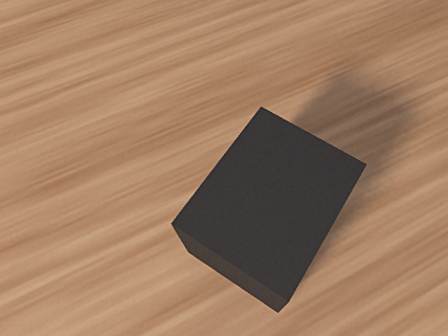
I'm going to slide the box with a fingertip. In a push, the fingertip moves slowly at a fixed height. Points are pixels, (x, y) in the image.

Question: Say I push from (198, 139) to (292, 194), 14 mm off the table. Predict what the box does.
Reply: It slides, and turns clockwise by about 35° (seen from above).
